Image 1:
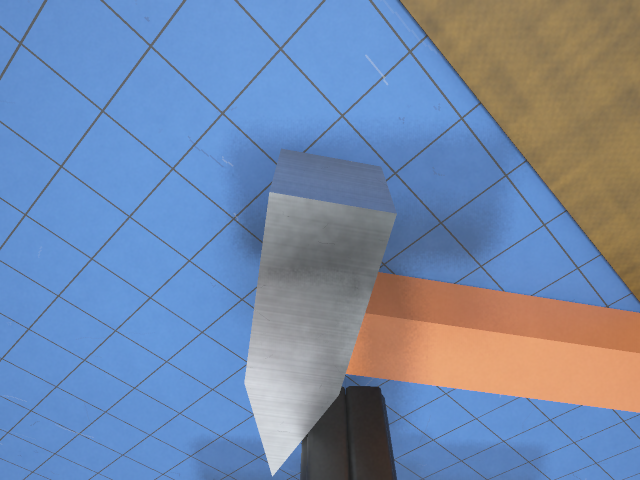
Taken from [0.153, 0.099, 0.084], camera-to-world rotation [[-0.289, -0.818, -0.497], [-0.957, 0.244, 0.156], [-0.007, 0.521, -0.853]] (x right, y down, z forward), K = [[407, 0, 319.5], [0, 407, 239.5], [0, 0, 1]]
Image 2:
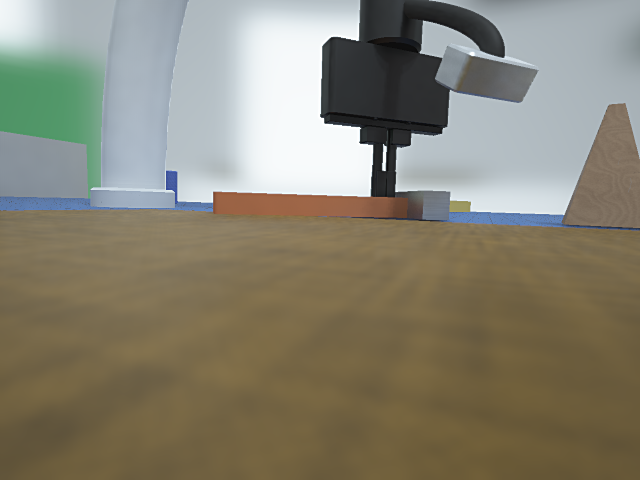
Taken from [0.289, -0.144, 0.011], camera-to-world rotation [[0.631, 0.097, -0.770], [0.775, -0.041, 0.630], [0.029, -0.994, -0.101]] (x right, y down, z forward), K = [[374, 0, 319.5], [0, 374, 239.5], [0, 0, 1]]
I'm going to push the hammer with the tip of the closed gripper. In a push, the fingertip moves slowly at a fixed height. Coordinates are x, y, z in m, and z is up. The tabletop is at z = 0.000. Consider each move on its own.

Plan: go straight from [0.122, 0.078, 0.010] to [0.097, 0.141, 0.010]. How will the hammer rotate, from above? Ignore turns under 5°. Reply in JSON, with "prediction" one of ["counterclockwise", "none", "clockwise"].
{"prediction": "counterclockwise"}

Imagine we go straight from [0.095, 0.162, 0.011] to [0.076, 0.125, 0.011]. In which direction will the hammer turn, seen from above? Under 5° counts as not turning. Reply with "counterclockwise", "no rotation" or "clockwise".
counterclockwise

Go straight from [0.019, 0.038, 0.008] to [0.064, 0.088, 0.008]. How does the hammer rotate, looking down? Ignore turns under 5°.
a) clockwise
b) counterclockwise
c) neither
b

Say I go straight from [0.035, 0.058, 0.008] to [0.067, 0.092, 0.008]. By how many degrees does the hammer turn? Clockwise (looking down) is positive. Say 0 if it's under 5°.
-13

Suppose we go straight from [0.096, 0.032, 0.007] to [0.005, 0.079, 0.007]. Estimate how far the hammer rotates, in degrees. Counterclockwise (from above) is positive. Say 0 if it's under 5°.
-46

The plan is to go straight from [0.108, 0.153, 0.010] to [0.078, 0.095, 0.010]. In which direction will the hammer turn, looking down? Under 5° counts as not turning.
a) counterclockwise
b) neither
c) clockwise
b
